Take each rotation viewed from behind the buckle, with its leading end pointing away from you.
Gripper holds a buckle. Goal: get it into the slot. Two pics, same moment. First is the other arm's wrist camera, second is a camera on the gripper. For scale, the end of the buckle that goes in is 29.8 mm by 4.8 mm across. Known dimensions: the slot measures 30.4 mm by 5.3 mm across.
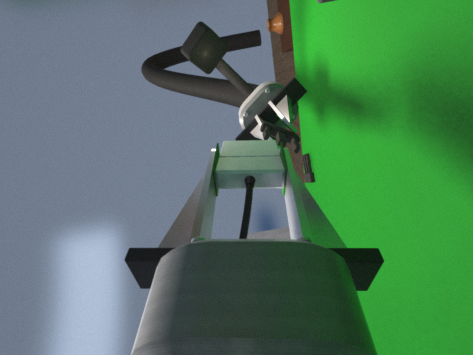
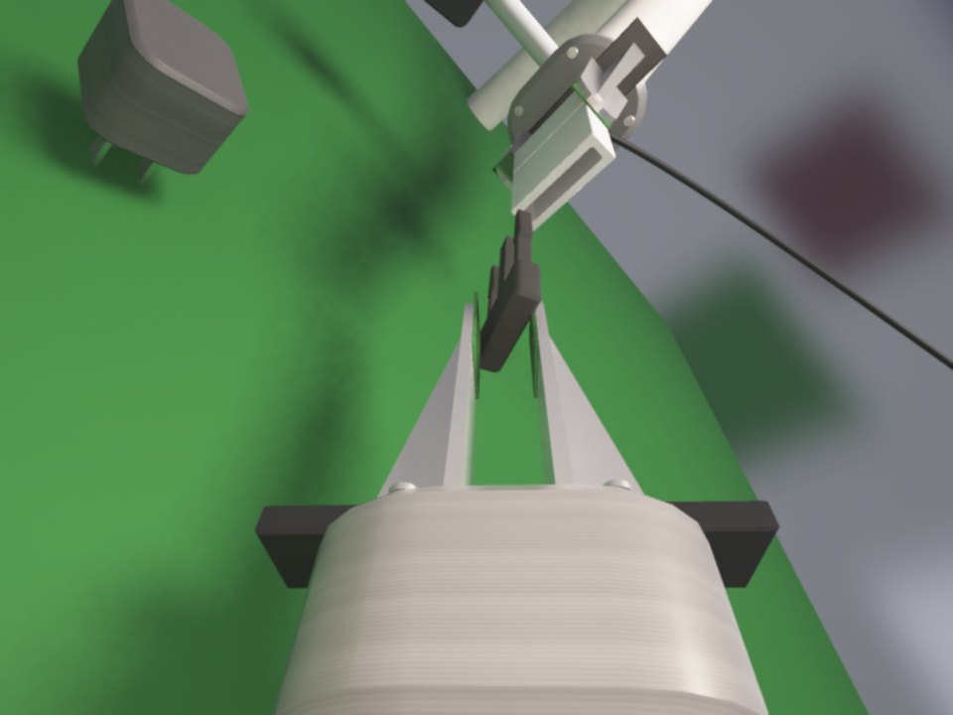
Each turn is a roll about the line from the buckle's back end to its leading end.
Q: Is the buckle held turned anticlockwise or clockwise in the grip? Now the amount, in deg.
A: clockwise, 22 deg
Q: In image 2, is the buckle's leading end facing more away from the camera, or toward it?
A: away
